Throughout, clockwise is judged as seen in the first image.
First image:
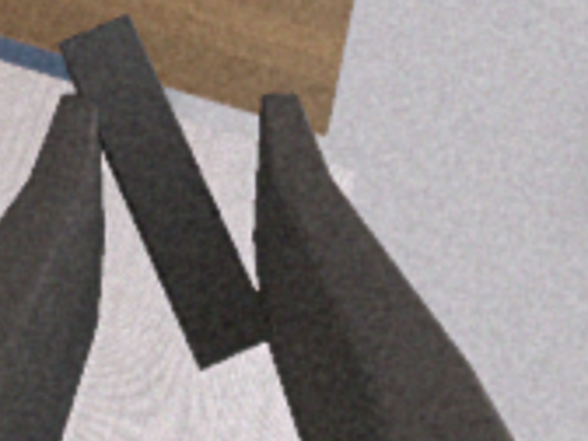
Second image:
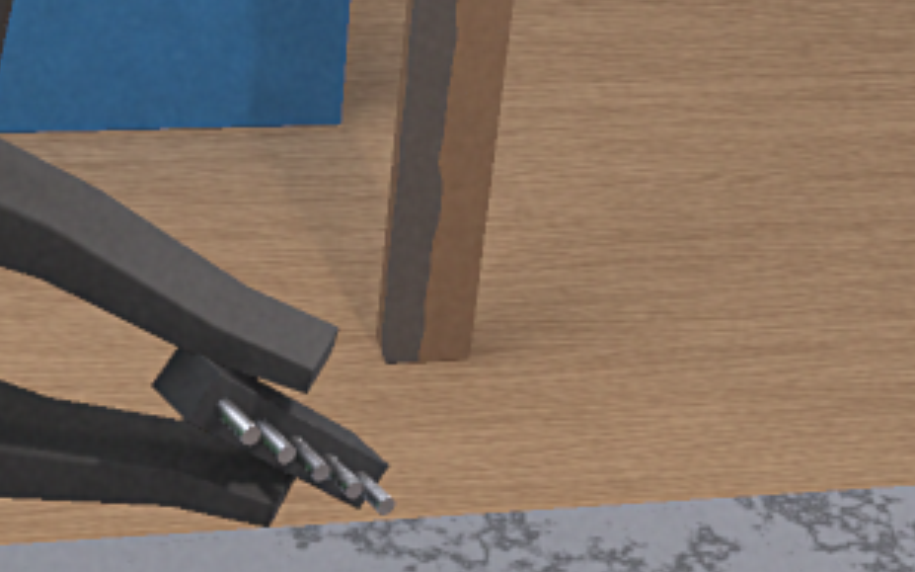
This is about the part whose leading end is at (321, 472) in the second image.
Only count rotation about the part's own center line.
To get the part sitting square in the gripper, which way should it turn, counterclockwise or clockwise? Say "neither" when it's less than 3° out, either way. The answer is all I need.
Clockwise
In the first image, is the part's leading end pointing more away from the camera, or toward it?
Away
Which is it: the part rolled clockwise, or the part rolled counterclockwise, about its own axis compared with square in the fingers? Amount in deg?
Counterclockwise, 24°
